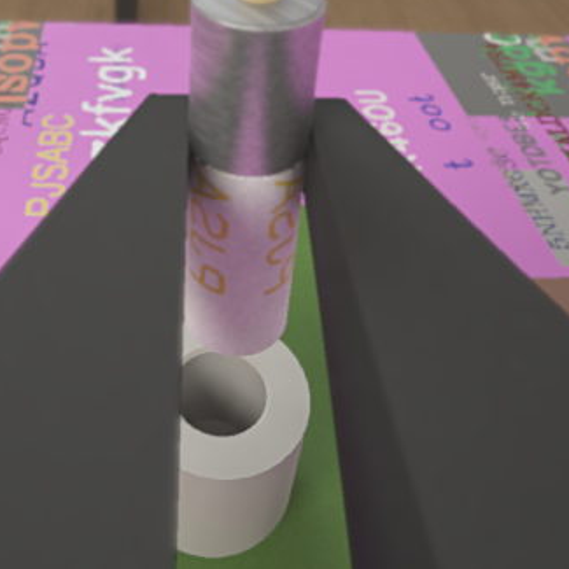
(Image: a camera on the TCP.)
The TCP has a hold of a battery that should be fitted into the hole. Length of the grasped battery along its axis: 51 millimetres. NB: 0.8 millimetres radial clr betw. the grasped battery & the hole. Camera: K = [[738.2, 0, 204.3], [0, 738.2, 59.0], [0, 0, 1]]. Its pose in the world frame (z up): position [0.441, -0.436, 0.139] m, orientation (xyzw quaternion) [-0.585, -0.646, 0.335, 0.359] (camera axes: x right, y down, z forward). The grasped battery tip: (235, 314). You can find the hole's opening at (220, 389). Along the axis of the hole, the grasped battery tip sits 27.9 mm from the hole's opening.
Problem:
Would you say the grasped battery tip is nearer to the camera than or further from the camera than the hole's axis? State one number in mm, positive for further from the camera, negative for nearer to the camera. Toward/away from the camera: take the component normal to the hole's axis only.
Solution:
-8

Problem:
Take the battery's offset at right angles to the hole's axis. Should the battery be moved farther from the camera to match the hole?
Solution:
Yes

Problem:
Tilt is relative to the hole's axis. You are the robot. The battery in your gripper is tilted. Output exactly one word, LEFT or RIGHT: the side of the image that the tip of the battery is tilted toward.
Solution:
RIGHT

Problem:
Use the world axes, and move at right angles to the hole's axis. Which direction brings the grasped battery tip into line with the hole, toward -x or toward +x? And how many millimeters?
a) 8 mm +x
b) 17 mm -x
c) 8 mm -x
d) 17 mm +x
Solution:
c

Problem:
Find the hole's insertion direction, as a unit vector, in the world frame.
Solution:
[0.00, 0.00, -1.00]

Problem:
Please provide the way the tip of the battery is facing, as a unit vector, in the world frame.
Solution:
[0.00, 0.04, -1.00]

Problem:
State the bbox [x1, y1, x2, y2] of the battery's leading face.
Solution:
[184, 275, 285, 358]

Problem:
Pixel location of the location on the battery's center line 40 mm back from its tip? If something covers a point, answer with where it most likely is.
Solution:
(252, 74)

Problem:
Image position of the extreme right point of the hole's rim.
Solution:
(267, 397)

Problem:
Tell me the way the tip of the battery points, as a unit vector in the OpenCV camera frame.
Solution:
[-0.03, 0.85, 0.52]

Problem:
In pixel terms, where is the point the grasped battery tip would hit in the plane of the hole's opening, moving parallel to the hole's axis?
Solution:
(219, 431)

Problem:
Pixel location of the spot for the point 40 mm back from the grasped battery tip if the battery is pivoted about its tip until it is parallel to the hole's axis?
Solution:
(268, 75)
